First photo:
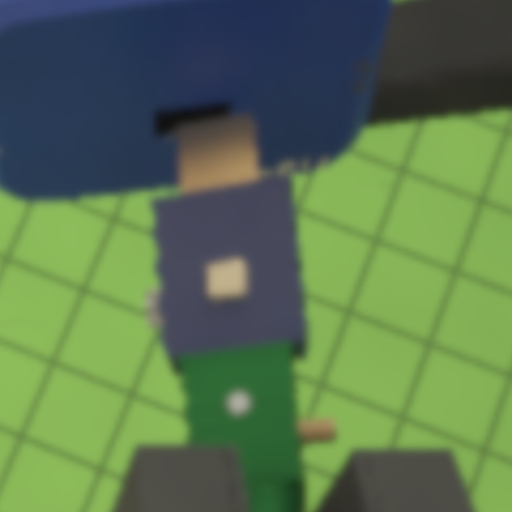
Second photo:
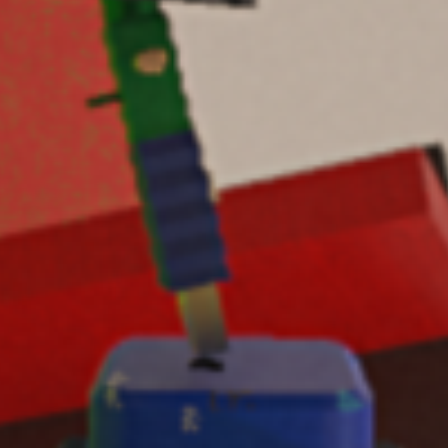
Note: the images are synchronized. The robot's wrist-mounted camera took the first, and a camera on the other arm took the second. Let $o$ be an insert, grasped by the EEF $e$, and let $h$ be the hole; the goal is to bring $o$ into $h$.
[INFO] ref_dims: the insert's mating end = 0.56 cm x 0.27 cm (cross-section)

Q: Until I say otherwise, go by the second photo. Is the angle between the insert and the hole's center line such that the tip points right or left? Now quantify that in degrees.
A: 14° right

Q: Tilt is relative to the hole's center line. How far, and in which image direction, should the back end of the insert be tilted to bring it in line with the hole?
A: 14° to the right

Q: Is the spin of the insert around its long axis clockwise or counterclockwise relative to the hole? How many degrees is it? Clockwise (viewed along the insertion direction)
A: 9° counterclockwise

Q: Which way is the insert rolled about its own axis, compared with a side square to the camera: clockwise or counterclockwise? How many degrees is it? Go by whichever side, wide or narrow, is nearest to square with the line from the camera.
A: Hard to tell from this view: probably between 0° and 32° counterclockwise. A closer look or another angle would help.

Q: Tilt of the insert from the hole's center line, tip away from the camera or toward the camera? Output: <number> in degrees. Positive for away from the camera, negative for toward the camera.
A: 0

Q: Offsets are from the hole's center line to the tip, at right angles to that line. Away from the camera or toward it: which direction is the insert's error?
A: Toward the camera.

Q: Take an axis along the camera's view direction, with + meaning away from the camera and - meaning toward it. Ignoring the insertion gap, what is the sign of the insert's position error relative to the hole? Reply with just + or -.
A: -

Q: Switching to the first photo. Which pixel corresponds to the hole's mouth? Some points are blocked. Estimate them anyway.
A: (191, 119)

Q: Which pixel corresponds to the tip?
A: (215, 127)

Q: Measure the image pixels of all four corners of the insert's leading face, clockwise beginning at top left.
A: (176, 127), (251, 112), (253, 128), (180, 142)

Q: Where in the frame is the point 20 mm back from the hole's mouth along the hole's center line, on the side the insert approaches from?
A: (217, 329)

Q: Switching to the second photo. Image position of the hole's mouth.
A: (206, 364)

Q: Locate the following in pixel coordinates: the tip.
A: (210, 351)

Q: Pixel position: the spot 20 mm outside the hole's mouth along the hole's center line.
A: (209, 135)

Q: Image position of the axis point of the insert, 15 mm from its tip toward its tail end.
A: (171, 182)

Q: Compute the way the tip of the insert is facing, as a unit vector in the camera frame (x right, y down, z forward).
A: [0.23, 0.97, 0.03]

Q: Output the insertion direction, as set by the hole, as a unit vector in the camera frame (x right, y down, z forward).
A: [-0.01, 1.00, 0.04]

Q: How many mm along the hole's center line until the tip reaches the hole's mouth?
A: 1.4 mm

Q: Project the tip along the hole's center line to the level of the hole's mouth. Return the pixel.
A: (210, 368)

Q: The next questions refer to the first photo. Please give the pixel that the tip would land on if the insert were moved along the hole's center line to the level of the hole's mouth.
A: (213, 113)

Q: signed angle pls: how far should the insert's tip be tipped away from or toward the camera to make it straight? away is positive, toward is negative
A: +14°

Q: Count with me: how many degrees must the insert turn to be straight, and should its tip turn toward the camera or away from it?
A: 14 degrees, away from the camera.
